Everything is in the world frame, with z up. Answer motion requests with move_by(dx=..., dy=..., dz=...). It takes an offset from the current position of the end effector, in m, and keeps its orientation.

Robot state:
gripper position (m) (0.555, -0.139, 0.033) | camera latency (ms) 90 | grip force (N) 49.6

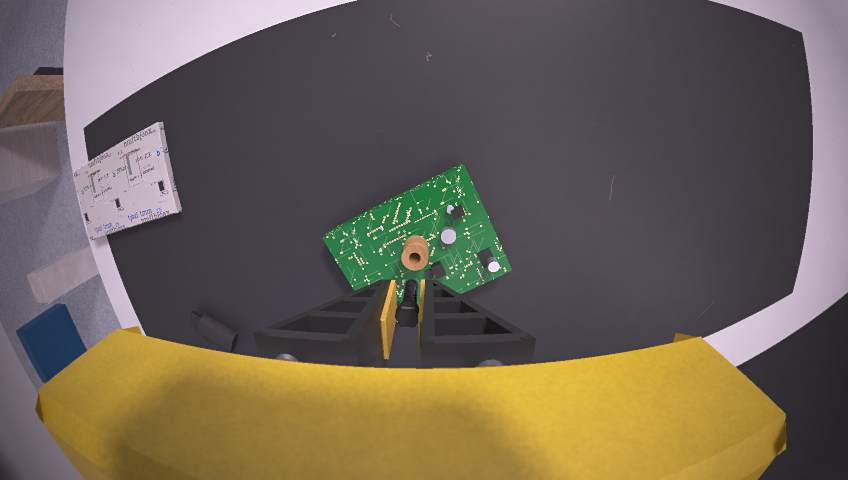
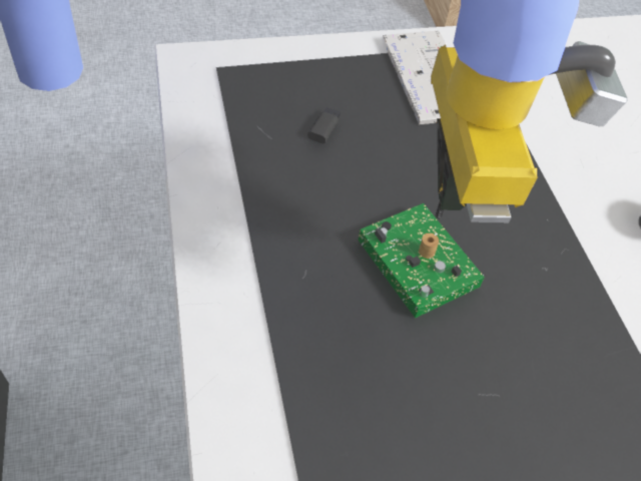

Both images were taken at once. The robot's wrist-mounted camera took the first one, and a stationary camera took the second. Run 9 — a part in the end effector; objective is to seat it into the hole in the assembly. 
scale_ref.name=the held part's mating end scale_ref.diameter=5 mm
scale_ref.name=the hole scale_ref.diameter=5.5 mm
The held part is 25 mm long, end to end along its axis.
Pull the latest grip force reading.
49.6 N

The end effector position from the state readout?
(0.555, -0.139, 0.033)
